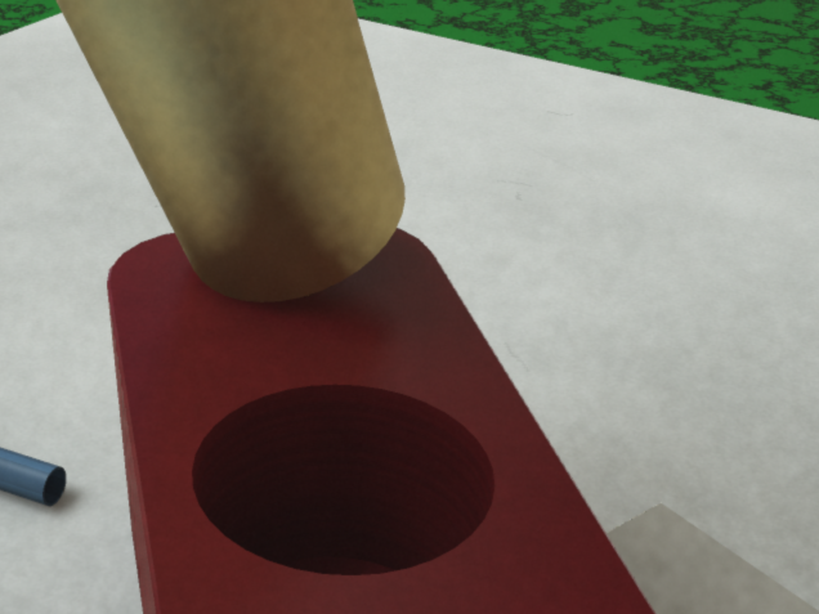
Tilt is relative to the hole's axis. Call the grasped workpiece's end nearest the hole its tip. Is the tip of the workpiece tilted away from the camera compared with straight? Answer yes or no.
yes
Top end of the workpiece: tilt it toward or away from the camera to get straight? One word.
away
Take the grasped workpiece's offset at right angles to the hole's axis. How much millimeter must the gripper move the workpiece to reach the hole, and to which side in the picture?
6.0 mm to the right
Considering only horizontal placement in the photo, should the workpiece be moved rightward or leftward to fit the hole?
It should be moved rightward.
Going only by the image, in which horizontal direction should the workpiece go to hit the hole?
Rightward
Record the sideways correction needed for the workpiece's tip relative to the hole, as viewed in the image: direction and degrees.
Left, 17°
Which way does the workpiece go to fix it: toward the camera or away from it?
Toward the camera, 42.2 mm.
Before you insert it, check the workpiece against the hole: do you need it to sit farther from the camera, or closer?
Closer
